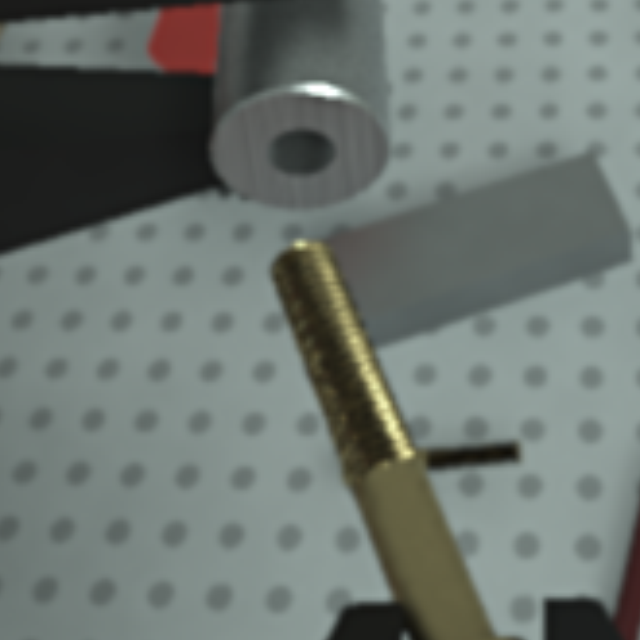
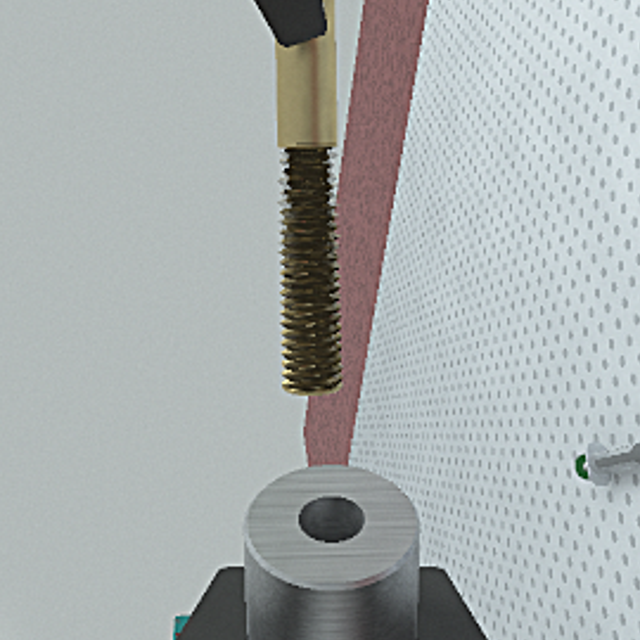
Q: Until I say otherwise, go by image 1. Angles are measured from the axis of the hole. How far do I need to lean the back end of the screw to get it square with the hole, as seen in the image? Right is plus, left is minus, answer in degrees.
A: -17°
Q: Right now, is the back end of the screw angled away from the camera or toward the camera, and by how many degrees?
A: Toward the camera, 2 degrees
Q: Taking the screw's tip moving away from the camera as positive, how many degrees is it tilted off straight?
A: 2°
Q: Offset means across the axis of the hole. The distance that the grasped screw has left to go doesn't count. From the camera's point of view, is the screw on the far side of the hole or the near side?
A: The near side
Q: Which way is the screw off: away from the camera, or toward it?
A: toward
